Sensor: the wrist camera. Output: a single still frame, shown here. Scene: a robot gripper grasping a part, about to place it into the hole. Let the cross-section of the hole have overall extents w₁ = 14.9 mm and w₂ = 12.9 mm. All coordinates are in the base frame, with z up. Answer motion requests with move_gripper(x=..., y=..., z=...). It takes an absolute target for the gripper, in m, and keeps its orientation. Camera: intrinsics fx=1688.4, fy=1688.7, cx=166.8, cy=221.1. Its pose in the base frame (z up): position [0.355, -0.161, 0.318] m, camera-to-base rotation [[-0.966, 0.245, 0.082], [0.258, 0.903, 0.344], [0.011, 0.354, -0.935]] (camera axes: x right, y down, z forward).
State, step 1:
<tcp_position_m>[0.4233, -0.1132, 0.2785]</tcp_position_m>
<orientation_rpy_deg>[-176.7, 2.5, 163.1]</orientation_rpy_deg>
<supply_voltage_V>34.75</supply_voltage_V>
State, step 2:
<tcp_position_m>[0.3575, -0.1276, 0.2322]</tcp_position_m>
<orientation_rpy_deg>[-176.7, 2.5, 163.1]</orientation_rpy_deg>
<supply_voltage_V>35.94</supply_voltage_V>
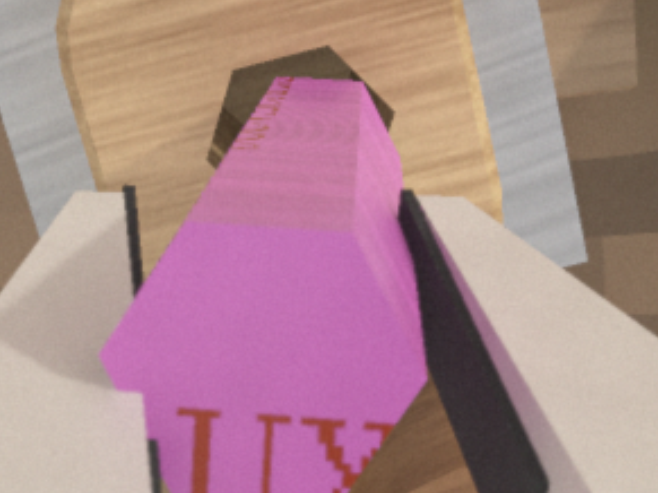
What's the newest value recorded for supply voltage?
35.94 V

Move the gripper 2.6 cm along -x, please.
move_gripper(x=0.3315, y=-0.1276, z=0.2322)

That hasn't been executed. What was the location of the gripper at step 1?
[0.4233, -0.1132, 0.2785]
